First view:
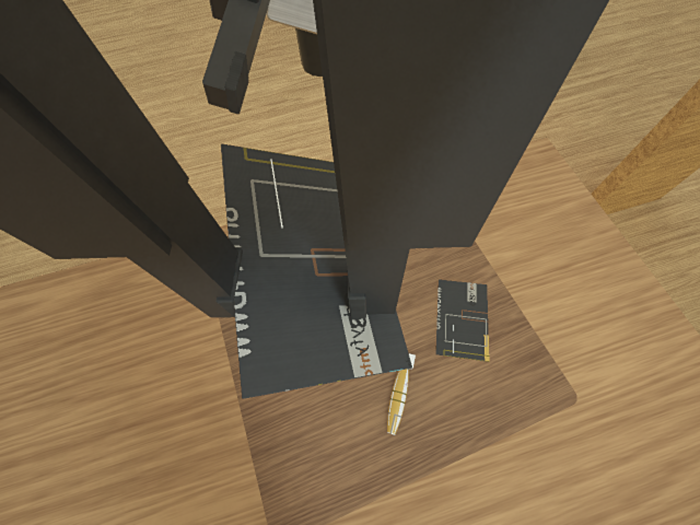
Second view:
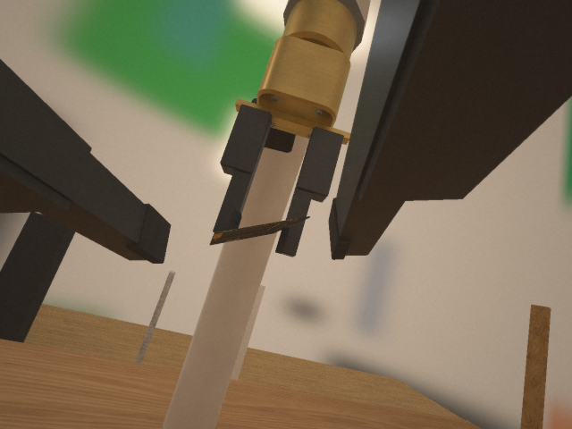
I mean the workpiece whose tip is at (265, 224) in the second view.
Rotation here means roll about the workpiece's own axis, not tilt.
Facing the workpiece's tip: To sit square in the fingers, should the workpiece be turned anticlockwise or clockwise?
clockwise

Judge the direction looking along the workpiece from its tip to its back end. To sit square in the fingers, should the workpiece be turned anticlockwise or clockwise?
clockwise

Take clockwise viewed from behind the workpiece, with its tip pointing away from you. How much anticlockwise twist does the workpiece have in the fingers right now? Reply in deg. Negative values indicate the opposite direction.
-28.7

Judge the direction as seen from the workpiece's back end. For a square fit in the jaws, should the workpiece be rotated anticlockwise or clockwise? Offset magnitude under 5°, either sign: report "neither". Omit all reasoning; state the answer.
anticlockwise
